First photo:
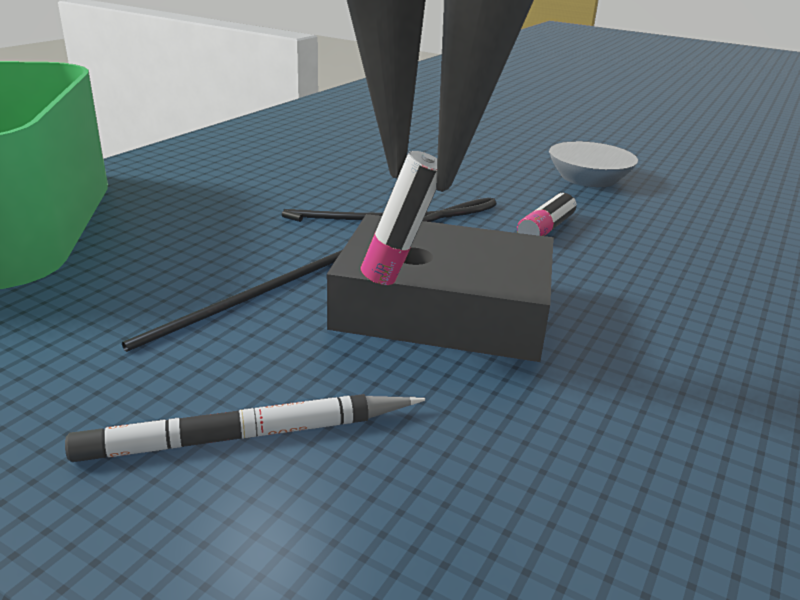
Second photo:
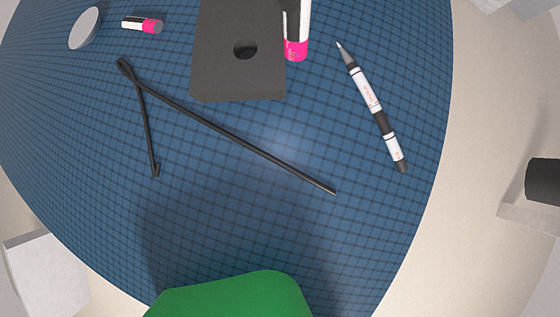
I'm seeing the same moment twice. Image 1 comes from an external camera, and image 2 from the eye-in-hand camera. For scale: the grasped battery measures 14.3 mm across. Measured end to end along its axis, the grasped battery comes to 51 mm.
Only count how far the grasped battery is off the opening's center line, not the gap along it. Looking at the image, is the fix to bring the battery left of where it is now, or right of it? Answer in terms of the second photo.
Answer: The fix is to bring it left.
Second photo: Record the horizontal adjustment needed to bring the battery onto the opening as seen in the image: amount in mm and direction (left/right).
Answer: 32.1 mm left
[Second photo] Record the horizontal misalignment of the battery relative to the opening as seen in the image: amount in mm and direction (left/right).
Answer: 32.1 mm right
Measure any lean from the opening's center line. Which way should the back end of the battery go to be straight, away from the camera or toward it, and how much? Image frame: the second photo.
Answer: Toward the camera, 19 degrees.
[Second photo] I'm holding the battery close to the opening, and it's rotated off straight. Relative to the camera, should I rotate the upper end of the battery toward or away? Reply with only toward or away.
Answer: toward
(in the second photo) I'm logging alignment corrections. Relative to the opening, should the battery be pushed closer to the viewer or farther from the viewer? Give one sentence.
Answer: It should be pushed farther from the viewer.
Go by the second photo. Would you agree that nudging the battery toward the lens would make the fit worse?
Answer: Yes
